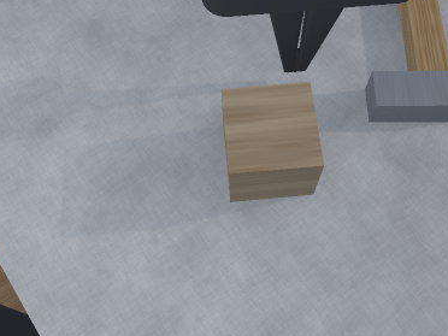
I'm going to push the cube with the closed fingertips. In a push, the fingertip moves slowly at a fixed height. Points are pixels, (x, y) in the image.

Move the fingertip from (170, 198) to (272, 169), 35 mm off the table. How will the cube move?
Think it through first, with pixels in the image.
In the image, it goes mostly right.
The center of mass is at (269, 143).
The push's line passes below the center of mass.
Pushing right, below the center of mass, turns it counterclockwise.
Answer: It slides, and turns counterclockwise by about 40° (seen from above).
